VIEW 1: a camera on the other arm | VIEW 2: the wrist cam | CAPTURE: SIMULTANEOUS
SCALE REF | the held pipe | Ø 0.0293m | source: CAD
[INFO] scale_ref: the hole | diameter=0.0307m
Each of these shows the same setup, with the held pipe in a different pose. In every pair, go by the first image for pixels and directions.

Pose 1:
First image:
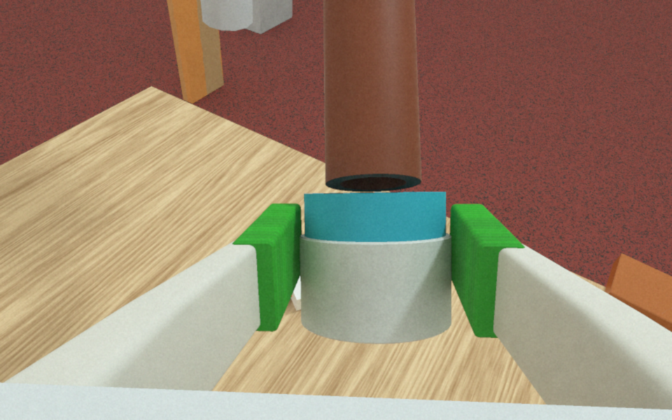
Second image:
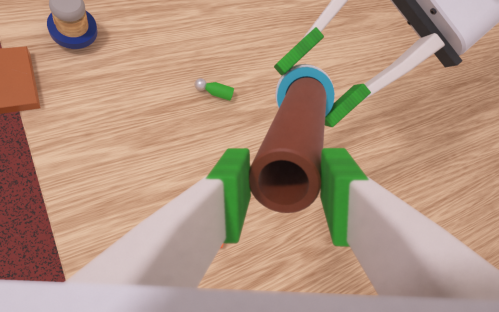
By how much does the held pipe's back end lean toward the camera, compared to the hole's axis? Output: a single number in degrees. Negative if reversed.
-10
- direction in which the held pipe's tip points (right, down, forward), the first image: [0.01, 0.99, -0.13]

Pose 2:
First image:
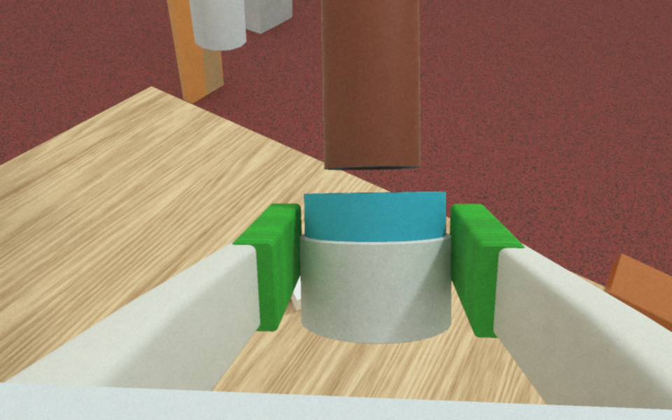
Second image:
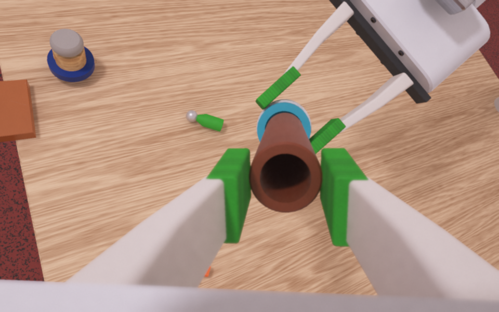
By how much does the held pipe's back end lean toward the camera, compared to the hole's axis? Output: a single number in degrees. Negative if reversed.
0
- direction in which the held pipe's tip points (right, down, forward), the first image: [0.02, 1.00, 0.05]

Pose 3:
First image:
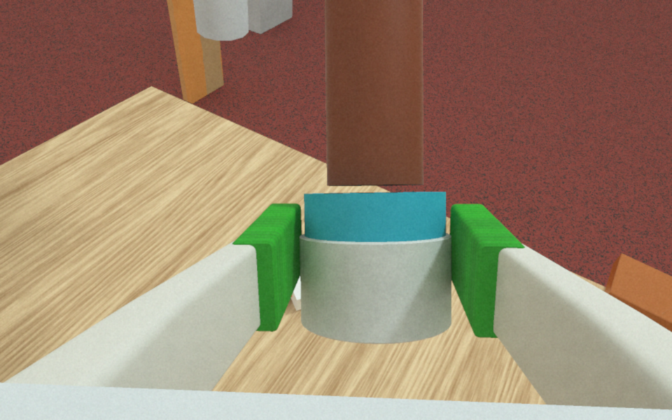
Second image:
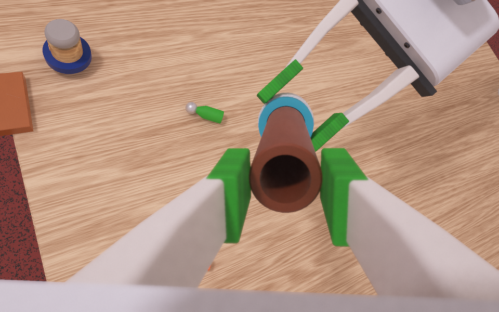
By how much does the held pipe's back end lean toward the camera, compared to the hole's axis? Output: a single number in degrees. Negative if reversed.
0
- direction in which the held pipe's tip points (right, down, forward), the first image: [0.01, 1.00, 0.04]

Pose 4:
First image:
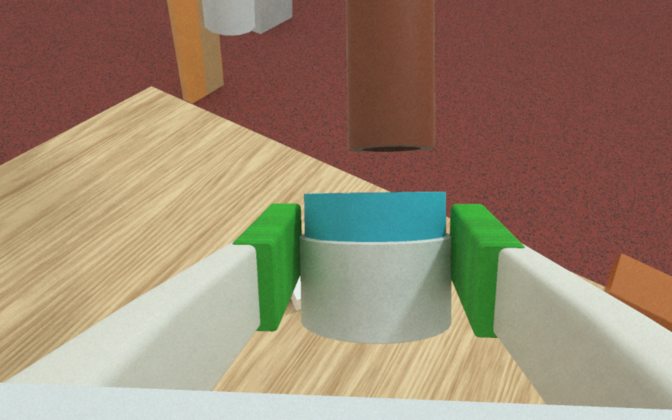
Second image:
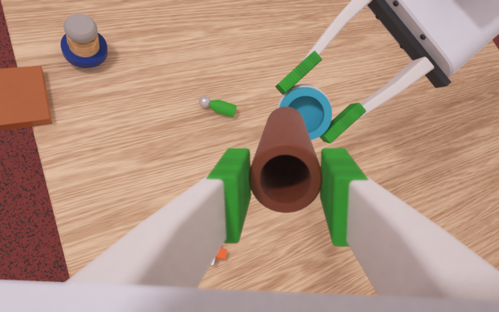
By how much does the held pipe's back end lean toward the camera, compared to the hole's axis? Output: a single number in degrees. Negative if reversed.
0
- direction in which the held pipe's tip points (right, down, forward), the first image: [0.01, 1.00, 0.04]

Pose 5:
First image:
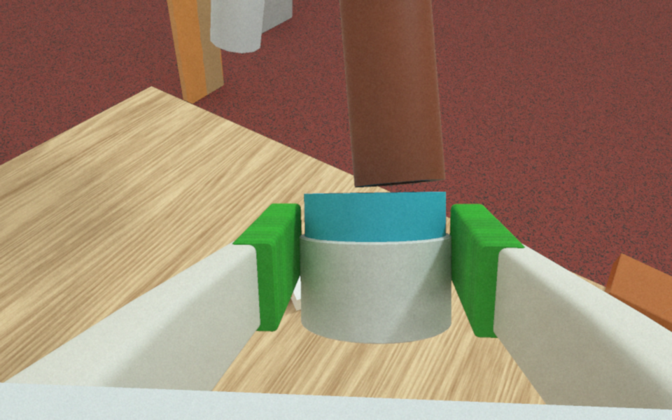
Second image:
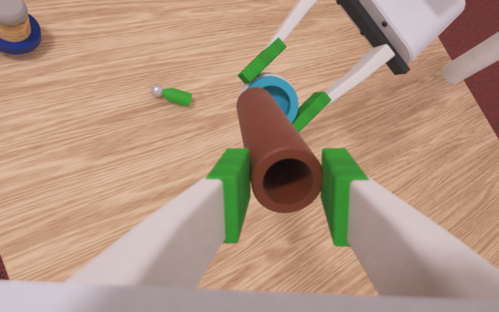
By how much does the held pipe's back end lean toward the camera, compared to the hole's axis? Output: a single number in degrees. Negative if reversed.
-1
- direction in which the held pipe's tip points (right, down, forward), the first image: [0.08, 1.00, 0.01]
